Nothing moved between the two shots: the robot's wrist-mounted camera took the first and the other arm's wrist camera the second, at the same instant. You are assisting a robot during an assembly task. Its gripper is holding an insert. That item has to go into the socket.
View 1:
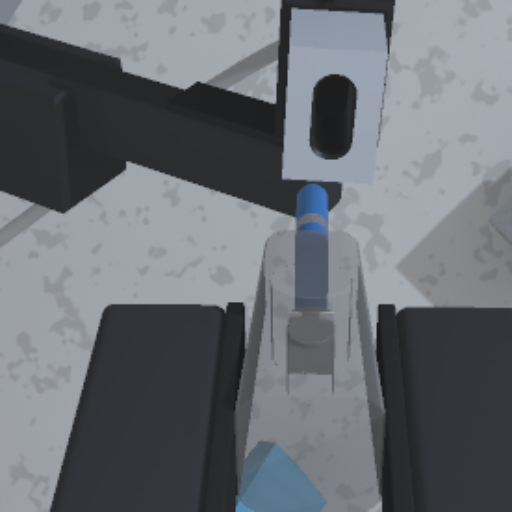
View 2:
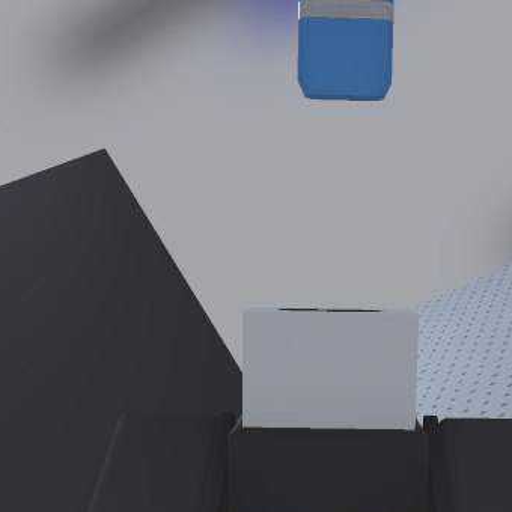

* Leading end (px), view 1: (312, 216)
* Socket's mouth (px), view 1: (332, 118)
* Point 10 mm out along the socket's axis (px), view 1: (333, 154)
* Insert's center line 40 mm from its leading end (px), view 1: (309, 458)
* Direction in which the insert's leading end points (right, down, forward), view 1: [0.02, -0.61, 0.79]
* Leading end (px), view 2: (344, 97)
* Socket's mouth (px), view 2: (330, 310)
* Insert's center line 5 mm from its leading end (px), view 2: (345, 49)
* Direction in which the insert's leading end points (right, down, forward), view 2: [-0.02, 0.98, 0.18]
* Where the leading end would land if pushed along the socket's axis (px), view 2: (340, 311)
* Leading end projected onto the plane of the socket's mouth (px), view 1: (312, 124)

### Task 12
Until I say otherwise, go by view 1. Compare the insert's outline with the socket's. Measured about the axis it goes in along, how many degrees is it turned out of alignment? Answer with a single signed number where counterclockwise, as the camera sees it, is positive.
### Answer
+3.3 degrees

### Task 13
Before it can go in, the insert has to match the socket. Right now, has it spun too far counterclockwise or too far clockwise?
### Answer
counterclockwise

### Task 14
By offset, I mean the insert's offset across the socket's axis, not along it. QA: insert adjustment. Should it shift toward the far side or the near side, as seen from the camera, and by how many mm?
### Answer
Near side, 0.9 mm

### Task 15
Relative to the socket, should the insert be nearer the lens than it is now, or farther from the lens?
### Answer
Nearer

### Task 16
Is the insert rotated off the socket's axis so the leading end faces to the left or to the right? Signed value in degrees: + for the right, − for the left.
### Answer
0.0

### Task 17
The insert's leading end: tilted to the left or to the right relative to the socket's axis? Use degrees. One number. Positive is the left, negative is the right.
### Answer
0.0

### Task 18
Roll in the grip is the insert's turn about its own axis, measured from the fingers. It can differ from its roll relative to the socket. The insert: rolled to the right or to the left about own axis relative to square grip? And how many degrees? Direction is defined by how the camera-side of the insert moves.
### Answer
0.0°
